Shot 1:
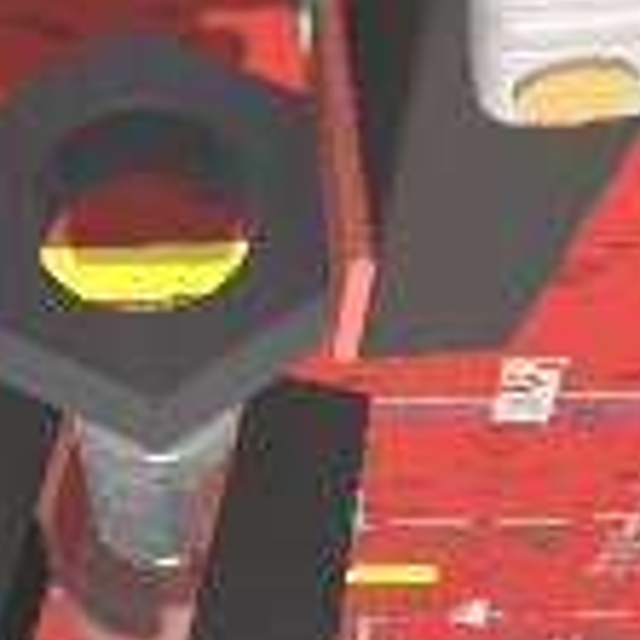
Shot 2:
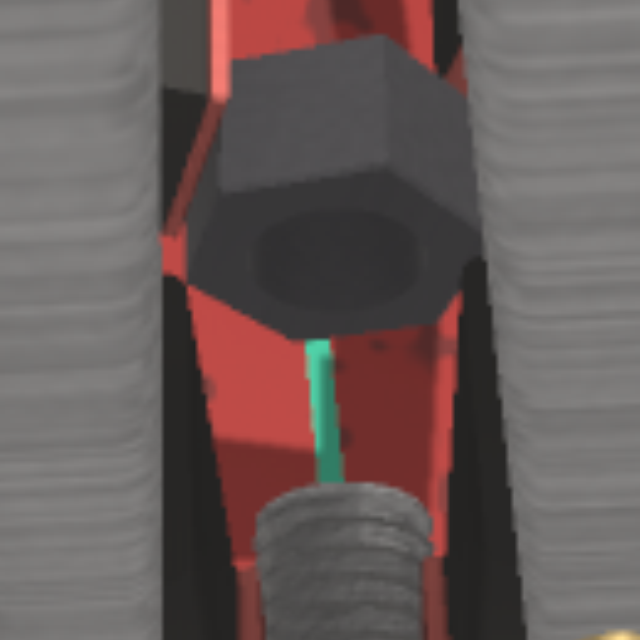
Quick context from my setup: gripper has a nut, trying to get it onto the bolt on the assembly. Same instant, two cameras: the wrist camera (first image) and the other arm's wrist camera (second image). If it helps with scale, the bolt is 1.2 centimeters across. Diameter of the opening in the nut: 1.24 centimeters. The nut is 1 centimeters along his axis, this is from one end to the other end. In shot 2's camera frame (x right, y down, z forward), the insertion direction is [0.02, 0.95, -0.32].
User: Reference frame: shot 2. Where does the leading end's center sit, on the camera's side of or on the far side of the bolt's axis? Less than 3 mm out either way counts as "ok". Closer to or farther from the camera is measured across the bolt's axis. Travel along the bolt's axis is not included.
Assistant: ok
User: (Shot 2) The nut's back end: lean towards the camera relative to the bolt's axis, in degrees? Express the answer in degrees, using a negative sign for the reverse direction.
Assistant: -0.1
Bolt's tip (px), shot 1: (153, 378)
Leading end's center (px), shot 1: (146, 272)
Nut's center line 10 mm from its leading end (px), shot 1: (142, 203)
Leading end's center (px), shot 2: (337, 262)
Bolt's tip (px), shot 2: (343, 519)
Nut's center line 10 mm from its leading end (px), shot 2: (334, 142)
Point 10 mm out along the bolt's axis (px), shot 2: (339, 385)
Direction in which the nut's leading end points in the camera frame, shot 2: [0.02, 0.95, -0.32]
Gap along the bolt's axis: 19.6 mm
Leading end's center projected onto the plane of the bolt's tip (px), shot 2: (343, 519)
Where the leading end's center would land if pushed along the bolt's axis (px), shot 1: (153, 378)
